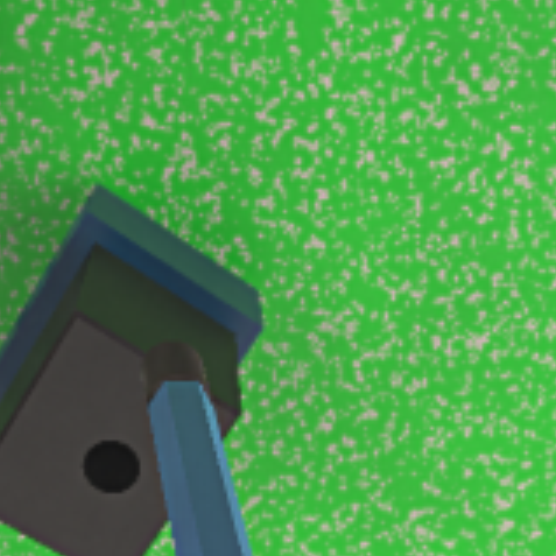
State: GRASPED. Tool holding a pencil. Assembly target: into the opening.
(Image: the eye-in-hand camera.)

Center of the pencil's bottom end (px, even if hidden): [171, 365]
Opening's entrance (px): [111, 467]
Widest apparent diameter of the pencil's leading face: 46 px
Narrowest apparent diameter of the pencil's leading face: 42 px
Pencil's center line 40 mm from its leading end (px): [208, 529]
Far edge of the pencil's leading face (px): [168, 387]
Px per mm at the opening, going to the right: 6.6
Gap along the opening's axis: 21.5 mm
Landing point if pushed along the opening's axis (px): [174, 319]
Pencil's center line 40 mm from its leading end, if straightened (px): [164, 485]
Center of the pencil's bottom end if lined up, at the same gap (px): [102, 525]
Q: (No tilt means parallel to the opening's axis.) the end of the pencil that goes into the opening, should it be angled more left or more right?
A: right
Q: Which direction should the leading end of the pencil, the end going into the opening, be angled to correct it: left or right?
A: right
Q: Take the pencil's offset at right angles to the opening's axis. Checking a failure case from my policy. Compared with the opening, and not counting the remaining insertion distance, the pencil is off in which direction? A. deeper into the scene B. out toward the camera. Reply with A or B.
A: B
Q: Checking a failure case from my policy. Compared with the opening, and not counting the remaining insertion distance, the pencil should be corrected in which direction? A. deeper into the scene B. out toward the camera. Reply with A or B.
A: A
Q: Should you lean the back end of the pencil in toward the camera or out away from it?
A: toward
